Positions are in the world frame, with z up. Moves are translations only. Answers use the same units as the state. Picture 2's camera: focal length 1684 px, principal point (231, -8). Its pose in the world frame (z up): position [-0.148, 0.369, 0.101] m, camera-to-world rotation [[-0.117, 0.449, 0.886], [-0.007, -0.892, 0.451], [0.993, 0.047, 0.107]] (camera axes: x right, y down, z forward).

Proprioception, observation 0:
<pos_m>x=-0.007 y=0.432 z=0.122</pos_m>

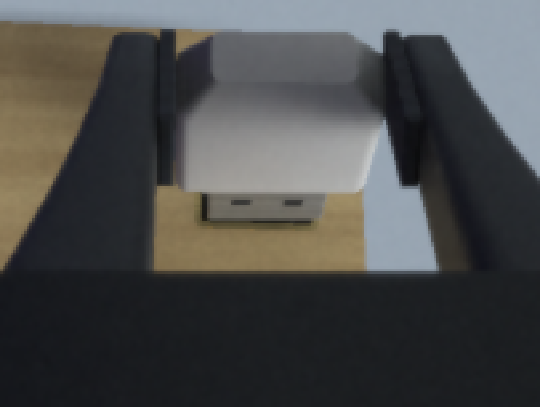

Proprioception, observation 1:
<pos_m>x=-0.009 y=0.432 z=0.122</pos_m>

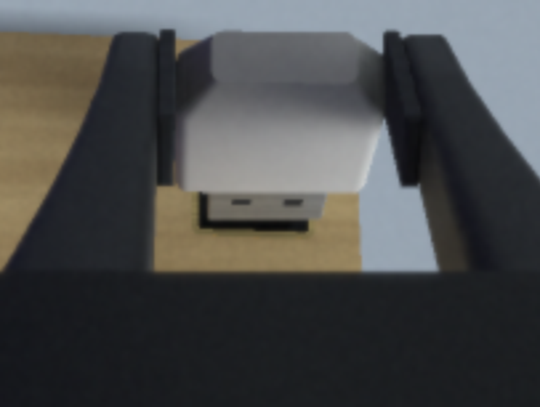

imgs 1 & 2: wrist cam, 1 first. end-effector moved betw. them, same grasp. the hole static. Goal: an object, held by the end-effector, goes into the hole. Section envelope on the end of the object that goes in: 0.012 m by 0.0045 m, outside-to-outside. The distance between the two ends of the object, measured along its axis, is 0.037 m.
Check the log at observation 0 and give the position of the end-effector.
x=-0.007 y=0.432 z=0.122

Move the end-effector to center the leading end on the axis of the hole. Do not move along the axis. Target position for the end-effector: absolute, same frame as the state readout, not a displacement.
x=-0.009 y=0.434 z=0.122
